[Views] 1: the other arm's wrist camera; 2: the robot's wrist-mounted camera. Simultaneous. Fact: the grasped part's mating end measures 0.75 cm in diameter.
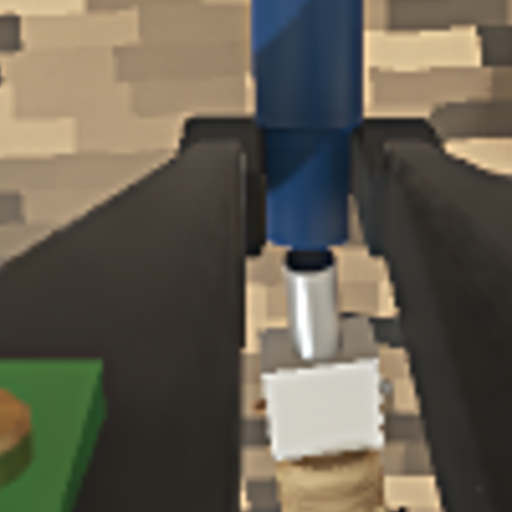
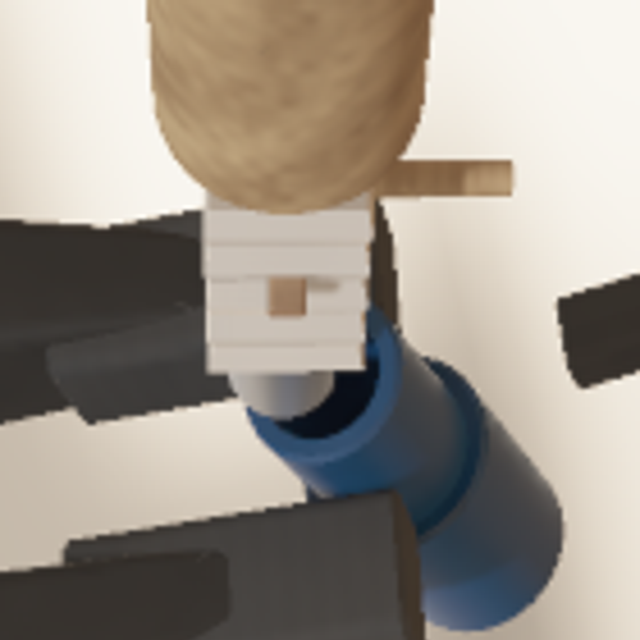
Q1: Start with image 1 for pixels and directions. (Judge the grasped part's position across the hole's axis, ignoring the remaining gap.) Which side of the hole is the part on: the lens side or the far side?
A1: the lens side

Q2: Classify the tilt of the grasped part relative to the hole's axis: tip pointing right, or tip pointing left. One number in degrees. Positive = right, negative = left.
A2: -4

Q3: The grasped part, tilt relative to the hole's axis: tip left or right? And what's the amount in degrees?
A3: Left, 4°

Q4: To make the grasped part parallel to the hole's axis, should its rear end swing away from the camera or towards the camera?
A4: Towards

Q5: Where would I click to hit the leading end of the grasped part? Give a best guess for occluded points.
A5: [309, 259]

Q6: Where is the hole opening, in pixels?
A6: [307, 240]

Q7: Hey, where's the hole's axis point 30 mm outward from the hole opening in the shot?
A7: [307, 451]

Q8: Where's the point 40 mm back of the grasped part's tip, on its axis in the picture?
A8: [328, 475]

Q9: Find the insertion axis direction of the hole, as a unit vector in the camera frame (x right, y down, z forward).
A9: [0.00, -0.99, -0.12]

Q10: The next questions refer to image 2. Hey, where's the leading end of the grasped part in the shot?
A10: [282, 369]

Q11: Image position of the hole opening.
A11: [320, 376]

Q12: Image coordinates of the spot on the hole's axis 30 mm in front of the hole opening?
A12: [145, 190]

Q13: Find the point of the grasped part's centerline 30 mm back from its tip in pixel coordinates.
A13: [288, 99]

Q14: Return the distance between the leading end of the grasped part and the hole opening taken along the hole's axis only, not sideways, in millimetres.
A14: 2 mm

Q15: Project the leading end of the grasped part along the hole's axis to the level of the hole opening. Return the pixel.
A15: [293, 381]

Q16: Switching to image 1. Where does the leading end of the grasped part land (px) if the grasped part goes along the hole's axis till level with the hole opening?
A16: [309, 243]

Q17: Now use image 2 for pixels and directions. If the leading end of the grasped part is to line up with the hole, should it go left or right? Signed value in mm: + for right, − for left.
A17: 2
